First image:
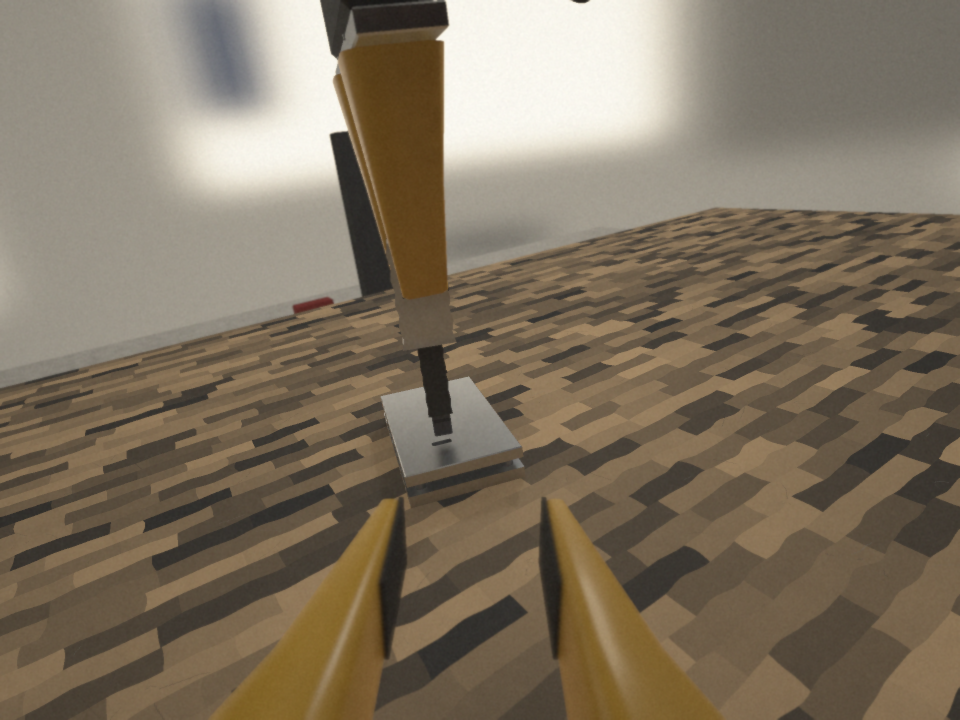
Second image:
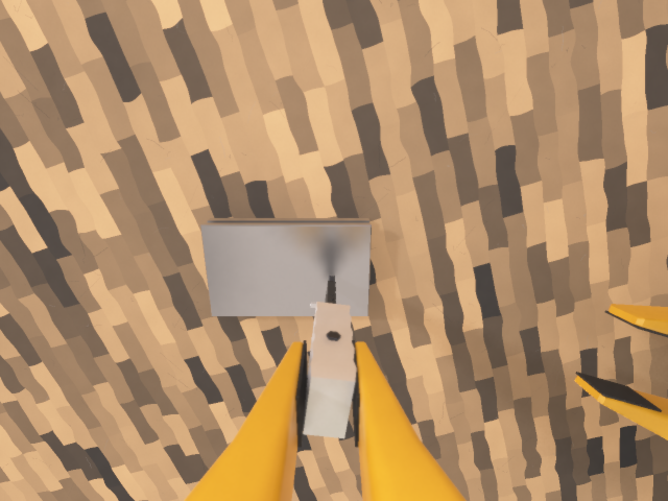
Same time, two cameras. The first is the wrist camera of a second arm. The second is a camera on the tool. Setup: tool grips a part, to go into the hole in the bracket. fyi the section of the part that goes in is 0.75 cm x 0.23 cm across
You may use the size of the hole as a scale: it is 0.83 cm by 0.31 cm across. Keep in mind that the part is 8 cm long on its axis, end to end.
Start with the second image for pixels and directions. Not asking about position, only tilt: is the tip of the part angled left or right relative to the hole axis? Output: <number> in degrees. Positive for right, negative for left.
0

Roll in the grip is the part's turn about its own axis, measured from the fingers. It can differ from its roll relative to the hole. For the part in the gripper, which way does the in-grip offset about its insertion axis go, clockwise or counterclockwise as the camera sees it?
clockwise

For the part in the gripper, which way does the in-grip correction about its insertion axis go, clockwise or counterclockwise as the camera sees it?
counterclockwise

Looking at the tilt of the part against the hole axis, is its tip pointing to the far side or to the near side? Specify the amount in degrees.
0°

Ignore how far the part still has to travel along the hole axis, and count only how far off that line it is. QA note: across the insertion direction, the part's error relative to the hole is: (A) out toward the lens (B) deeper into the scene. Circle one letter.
A

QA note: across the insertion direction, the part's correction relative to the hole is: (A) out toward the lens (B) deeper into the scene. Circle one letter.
B

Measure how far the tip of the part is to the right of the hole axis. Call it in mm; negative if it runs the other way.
-0.7
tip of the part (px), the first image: [443, 433]
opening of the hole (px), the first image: [441, 442]
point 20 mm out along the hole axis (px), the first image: [434, 398]
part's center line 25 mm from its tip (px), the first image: [434, 378]
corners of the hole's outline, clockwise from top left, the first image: [431, 443], [450, 438], [452, 441], [432, 446]
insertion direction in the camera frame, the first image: [0.11, 0.92, 0.37]
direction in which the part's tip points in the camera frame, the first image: [0.11, 0.92, 0.37]
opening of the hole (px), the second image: [332, 282]
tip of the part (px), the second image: [330, 282]
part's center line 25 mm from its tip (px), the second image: [330, 308]
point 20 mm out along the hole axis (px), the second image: [331, 301]
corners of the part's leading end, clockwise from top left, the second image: [329, 275], [334, 275], [331, 290], [327, 289]
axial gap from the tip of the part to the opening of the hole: 3.3 mm
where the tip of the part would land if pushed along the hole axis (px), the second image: [330, 280]
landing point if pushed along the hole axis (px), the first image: [444, 440]
